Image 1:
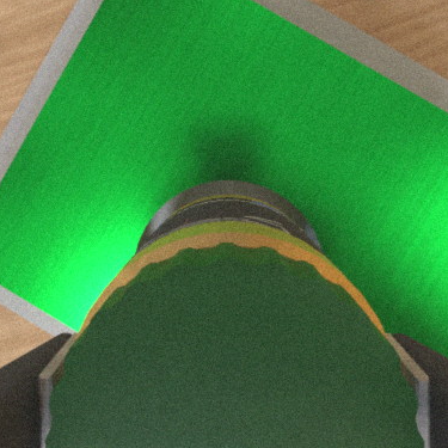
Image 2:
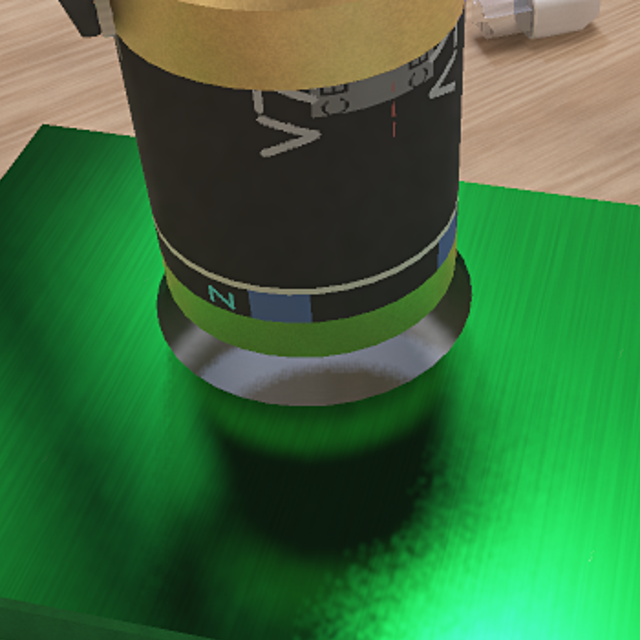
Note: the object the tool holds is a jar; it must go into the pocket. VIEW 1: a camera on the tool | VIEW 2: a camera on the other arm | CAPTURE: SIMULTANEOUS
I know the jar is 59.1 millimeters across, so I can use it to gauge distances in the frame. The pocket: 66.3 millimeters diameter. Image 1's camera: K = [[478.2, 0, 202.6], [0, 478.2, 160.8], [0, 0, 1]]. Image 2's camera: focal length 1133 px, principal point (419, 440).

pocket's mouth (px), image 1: (228, 276)
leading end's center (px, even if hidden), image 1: (228, 284)
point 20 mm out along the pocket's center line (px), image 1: (228, 294)
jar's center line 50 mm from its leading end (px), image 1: (229, 347)
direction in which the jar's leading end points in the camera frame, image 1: [0.05, -0.03, 1.00]
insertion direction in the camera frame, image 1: [0.05, -0.02, 1.00]
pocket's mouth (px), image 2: (315, 290)
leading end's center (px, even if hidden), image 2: (312, 262)
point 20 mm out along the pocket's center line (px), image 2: (308, 214)
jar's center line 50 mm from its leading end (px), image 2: (292, 40)
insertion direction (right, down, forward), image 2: [0.00, 0.65, 0.76]
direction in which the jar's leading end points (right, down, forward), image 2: [-0.01, 0.65, 0.76]
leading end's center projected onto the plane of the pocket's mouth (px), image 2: (314, 288)
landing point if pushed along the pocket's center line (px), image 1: (228, 278)
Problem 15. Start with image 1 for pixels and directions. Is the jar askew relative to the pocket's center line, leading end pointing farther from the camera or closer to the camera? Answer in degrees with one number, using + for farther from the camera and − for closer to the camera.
0
